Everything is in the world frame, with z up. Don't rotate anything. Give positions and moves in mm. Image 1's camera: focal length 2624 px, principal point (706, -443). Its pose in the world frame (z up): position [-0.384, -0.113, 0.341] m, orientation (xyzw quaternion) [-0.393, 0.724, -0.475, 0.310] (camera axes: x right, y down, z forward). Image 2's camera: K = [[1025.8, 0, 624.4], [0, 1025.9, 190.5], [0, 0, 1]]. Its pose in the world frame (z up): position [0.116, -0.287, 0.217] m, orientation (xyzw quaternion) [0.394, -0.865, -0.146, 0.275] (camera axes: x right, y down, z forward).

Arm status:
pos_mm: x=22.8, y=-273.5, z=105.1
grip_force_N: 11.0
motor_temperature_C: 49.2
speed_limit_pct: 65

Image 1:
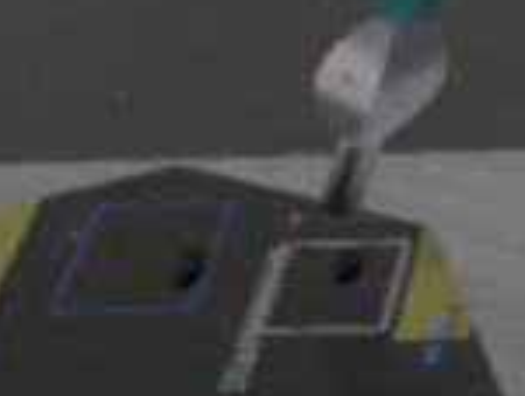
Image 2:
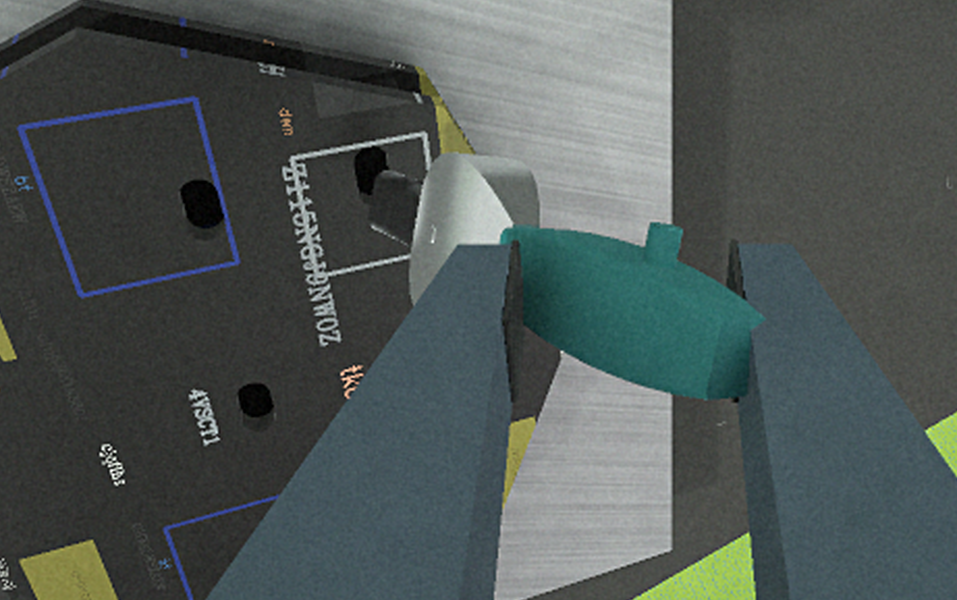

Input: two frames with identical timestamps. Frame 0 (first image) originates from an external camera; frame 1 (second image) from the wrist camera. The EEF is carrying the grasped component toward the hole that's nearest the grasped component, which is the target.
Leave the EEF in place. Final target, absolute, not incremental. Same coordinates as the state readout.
x=22.8, y=-273.5, z=105.1
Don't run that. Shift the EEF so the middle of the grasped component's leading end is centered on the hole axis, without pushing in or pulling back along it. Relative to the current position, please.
x=-1.5, y=0.9, z=0.0
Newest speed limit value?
65%
